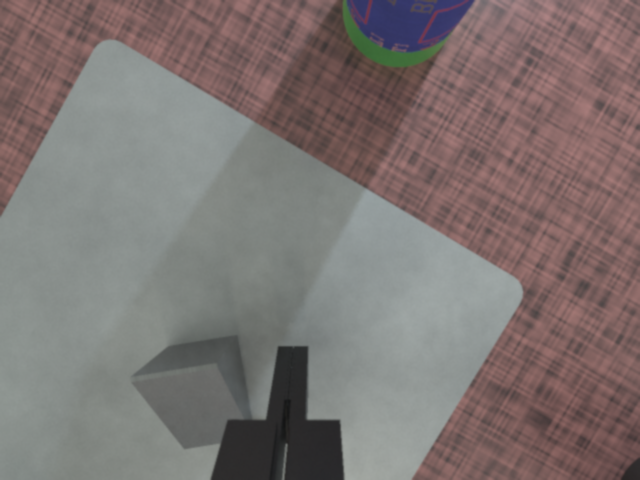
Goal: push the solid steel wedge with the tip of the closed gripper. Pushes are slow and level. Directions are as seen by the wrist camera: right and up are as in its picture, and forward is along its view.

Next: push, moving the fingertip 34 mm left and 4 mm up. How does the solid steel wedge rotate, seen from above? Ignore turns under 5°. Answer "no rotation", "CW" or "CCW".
CCW
